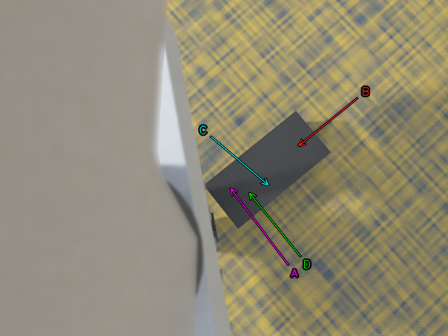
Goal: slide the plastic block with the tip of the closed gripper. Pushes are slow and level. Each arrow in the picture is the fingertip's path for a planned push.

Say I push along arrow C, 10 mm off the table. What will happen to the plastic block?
It slides, and turns counterclockwise by about 40° (seen from above).
